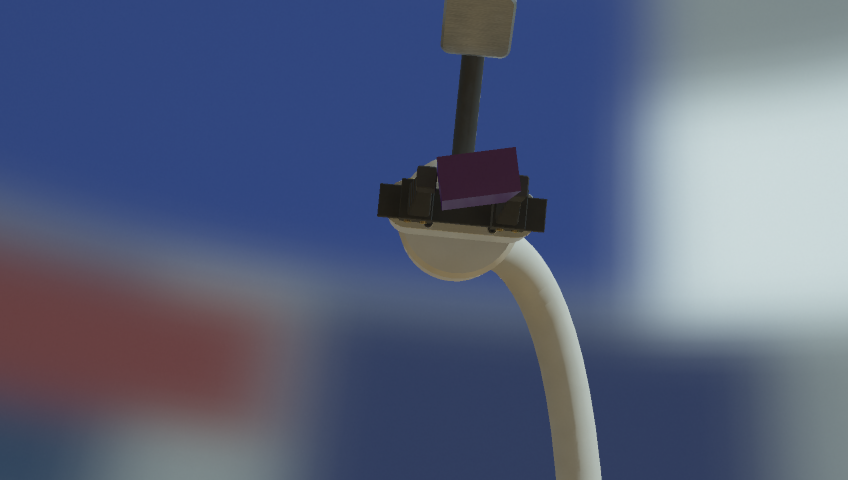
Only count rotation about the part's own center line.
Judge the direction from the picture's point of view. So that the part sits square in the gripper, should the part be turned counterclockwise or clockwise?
Clockwise
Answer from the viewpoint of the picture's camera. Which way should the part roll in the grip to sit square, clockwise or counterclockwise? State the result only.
Clockwise
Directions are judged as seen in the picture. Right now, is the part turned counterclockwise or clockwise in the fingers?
Counterclockwise
